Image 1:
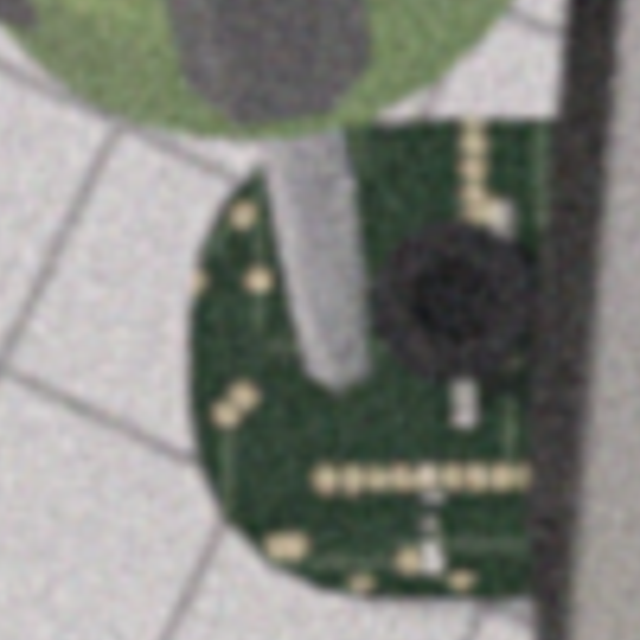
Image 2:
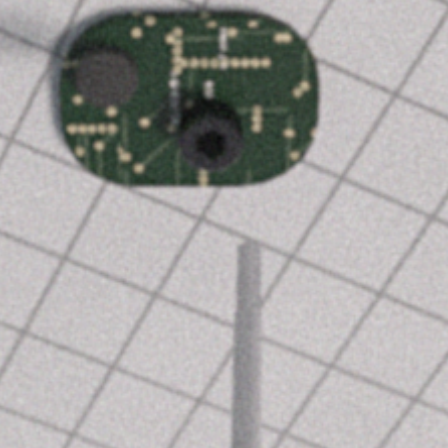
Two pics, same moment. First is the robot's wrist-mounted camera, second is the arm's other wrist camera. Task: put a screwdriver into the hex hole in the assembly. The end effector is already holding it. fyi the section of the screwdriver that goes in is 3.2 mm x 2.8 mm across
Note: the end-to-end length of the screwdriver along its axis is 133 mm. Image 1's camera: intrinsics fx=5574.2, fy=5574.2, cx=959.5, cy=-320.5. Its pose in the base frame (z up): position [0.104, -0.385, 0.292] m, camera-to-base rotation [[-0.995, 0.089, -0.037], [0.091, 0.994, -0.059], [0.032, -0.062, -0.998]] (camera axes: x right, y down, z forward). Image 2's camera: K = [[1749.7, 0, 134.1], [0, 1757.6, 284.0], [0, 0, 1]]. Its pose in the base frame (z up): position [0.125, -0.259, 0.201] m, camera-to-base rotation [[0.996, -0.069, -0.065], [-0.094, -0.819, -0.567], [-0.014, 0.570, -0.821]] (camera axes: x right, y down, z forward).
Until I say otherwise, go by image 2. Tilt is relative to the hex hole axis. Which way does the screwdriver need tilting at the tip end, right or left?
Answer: Left
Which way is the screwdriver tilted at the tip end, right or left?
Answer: Right
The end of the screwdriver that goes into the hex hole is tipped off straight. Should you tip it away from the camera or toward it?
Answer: away
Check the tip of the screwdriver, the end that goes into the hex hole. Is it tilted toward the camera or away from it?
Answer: Toward the camera
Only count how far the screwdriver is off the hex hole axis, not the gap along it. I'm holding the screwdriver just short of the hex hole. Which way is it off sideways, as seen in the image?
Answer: Right.
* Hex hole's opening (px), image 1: (452, 303)
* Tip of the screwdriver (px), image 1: (338, 354)
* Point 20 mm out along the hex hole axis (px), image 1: (427, 324)
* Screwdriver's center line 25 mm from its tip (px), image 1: (320, 242)
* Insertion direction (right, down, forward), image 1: [-0.03, 0.06, 1.00]
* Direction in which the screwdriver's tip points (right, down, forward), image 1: [-0.07, 0.30, 0.95]
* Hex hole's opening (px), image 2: (211, 145)
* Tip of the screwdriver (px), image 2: (249, 248)
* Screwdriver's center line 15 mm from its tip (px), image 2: (247, 349)
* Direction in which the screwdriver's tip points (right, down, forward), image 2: [0.06, -0.75, 0.66]
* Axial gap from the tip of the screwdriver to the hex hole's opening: 25.4 mm
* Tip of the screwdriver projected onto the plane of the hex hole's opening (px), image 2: (241, 137)
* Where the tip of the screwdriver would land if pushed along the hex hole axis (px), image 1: (378, 325)
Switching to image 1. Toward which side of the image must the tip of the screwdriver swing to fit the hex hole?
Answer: Right
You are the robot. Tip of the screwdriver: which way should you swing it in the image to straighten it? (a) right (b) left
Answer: a
